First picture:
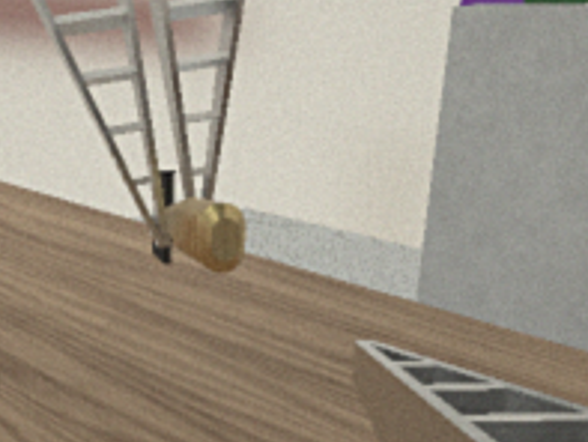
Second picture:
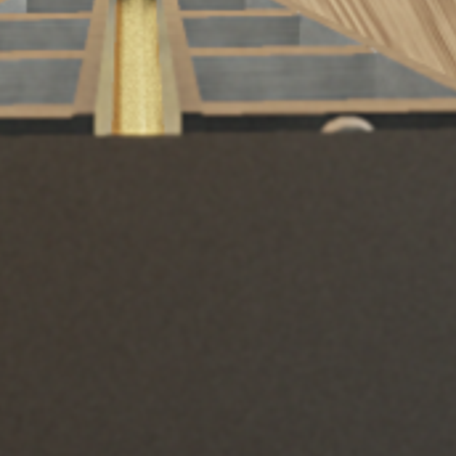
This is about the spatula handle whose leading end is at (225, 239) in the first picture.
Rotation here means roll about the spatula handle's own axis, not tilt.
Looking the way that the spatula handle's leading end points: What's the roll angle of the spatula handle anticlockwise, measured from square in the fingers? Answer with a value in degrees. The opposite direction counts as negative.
11.9
